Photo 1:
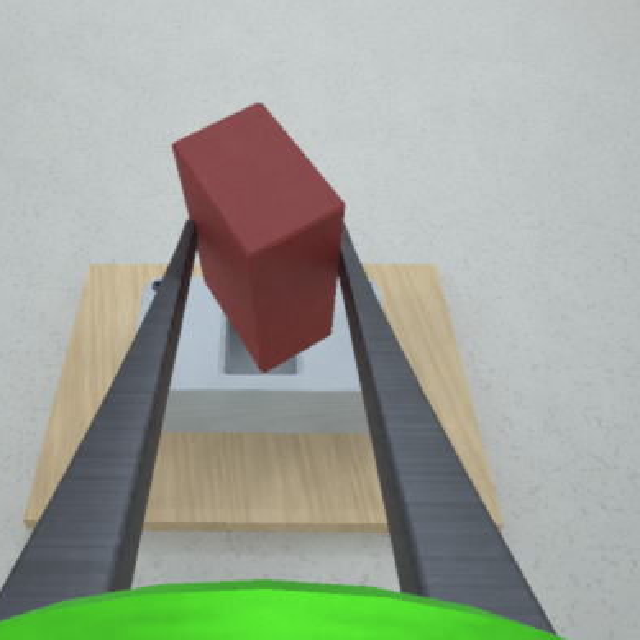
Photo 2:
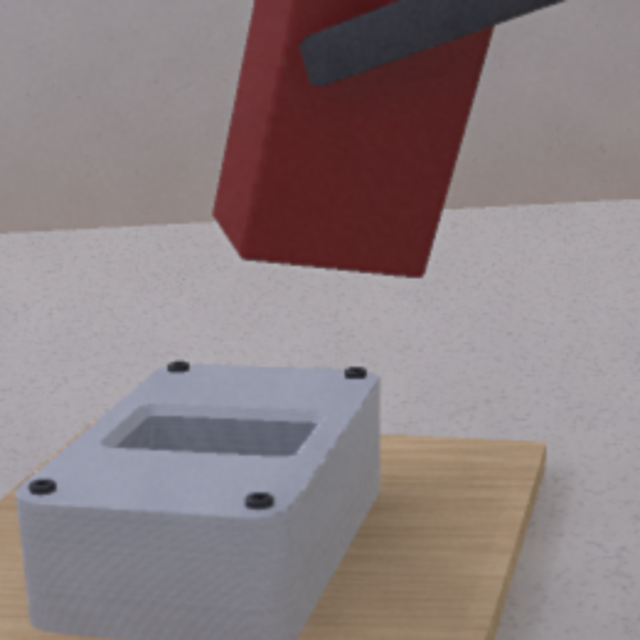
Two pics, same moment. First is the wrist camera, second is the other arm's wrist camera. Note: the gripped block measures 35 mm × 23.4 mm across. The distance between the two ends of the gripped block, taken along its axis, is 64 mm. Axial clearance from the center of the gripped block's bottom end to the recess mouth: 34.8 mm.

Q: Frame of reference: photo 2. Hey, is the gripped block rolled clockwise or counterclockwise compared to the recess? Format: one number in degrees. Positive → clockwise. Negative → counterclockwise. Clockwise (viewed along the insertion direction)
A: -31

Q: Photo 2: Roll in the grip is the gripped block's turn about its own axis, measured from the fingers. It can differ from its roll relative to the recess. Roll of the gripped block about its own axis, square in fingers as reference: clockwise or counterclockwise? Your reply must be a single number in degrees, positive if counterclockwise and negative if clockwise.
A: 31

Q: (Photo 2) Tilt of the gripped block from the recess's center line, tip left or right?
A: Left

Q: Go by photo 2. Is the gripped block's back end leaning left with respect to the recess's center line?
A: No

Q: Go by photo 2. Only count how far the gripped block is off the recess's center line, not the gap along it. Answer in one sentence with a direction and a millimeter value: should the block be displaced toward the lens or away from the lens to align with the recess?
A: It should be displaced 4 mm away from the lens.

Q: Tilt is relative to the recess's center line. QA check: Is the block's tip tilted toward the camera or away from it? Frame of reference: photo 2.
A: The tip is tilted 7° away from the camera.

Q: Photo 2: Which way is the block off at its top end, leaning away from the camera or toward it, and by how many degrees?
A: Toward the camera, 7°

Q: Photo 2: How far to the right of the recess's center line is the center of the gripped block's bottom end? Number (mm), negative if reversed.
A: 20
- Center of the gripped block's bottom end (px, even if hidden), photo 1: (266, 306)
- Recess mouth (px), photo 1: (260, 329)
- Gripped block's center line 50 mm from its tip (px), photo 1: (258, 209)
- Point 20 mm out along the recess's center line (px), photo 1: (260, 290)
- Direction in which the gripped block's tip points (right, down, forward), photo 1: [0.06, 0.52, 0.85]
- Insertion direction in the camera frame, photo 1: [0.02, 0.73, 0.69]
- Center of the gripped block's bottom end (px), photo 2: (315, 247)
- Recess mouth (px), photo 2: (214, 428)
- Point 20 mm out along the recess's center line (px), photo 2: (209, 327)
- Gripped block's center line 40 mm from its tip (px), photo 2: (370, 18)
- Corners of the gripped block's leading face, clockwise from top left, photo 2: (213, 217), (382, 236), (421, 279), (241, 260)
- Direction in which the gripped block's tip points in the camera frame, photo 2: [-0.17, 0.84, 0.52]
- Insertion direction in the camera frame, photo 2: [0.06, 0.91, 0.41]
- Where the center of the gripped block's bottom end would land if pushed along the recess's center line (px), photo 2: (318, 430)
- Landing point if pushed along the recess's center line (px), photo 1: (266, 377)

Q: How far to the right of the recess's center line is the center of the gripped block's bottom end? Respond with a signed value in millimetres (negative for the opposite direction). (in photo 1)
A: 2

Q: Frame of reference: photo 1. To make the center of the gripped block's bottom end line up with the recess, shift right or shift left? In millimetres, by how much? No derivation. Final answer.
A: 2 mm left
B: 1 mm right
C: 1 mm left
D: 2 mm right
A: A
